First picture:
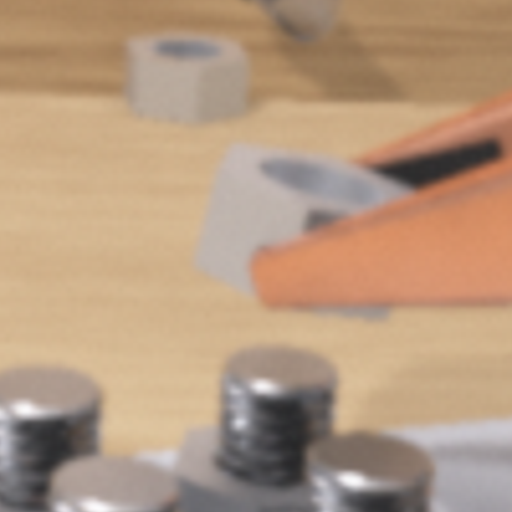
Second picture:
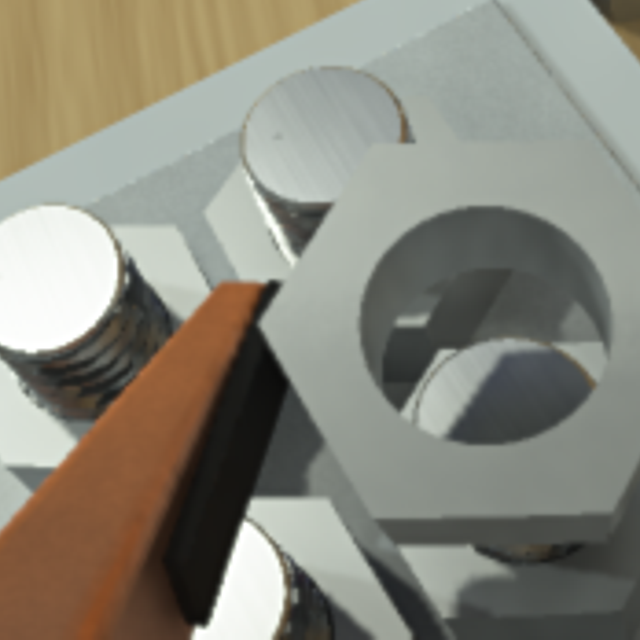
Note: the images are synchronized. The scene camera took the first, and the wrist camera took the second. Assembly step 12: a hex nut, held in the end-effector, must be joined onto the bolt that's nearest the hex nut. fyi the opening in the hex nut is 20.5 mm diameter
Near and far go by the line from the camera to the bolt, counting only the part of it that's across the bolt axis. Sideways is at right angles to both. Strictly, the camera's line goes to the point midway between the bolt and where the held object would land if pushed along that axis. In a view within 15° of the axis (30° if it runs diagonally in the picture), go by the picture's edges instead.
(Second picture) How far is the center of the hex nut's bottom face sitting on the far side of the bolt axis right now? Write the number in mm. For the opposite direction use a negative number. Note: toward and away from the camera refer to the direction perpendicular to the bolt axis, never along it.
-1.6
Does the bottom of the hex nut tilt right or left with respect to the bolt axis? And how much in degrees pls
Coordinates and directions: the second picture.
Left, 1.6°
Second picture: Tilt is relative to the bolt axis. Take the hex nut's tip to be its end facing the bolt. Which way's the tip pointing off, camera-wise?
Away from the camera.
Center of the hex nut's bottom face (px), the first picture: [296, 279]
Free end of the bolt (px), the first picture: [280, 366]
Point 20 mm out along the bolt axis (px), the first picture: [288, 251]
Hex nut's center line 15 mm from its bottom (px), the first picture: [318, 192]
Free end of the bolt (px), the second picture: [507, 420]
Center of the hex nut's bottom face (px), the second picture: [494, 373]
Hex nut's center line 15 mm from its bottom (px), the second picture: [486, 329]
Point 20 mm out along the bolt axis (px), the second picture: [481, 337]
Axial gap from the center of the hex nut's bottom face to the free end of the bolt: 15.3 mm
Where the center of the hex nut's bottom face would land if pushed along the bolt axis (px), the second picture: [513, 433]
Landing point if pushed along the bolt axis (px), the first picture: [289, 365]
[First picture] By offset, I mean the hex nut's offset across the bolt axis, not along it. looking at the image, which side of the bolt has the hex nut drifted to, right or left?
right
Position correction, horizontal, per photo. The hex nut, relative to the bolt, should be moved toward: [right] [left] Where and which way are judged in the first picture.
Left
